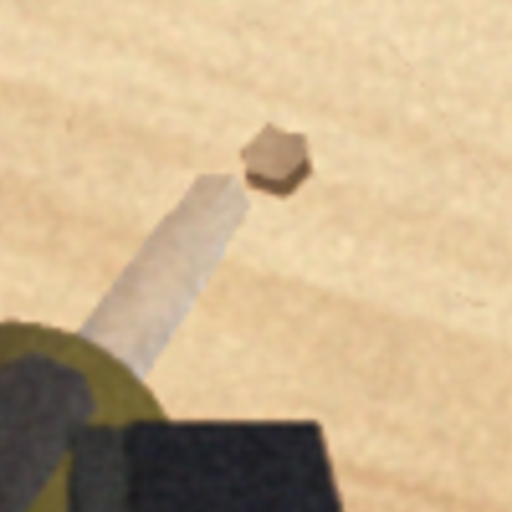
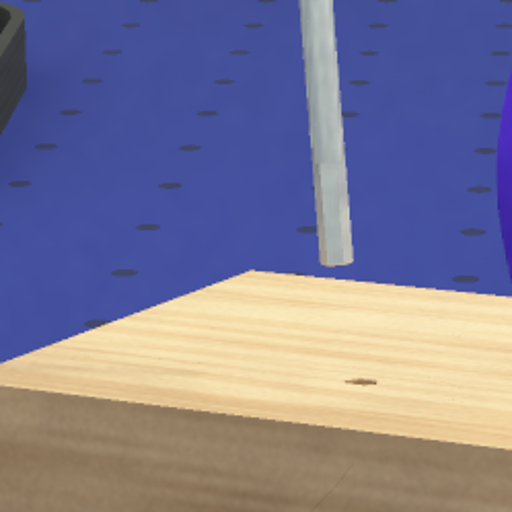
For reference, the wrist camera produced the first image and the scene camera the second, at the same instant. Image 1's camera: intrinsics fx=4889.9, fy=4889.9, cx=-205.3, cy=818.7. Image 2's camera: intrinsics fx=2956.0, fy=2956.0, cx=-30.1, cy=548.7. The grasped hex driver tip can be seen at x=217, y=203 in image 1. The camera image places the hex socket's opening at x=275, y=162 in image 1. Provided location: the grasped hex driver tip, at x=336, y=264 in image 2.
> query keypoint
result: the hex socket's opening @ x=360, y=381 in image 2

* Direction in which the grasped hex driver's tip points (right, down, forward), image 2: [0.10, 0.98, 0.19]
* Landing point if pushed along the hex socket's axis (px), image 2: x=330, y=378
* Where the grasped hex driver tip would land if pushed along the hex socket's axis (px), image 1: x=213, y=153

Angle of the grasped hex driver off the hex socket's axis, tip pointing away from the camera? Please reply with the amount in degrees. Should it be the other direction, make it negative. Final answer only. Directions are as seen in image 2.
-3

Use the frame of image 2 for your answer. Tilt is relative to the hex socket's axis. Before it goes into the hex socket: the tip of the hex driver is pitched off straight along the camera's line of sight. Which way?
Toward the lens
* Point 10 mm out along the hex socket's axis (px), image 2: x=366, y=280
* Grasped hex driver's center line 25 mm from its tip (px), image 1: x=144, y=307
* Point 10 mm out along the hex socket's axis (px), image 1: x=281, y=207

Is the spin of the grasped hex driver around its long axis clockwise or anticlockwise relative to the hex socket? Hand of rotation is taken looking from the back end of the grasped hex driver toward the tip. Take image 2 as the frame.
Anticlockwise
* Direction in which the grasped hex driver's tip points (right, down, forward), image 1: [0.20, -0.29, 0.94]
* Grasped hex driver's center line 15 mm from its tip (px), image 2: x=324, y=109
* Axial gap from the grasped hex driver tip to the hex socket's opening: 11.4 mm

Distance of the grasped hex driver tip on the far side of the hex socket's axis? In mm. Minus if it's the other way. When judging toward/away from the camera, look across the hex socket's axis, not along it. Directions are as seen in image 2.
0.6
